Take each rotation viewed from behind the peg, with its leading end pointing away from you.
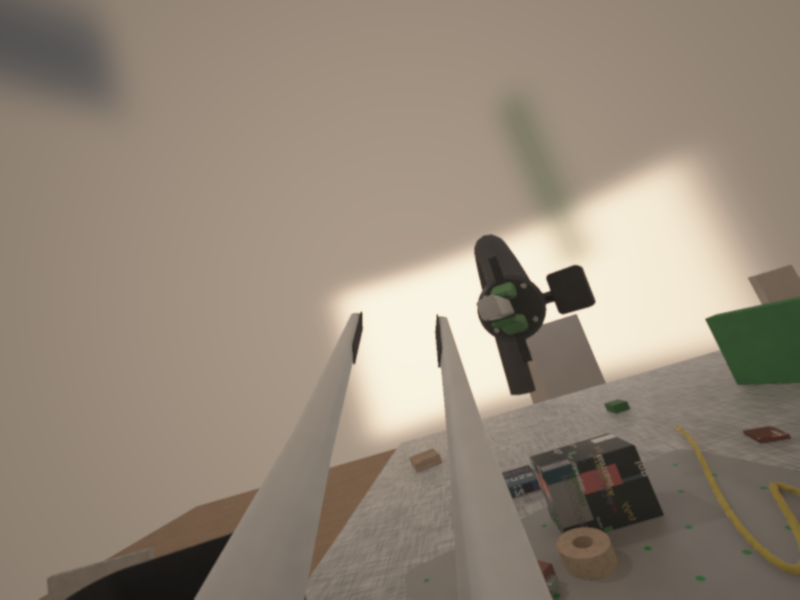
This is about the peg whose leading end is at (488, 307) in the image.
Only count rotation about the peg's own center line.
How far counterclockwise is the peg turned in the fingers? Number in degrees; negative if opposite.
-4.4
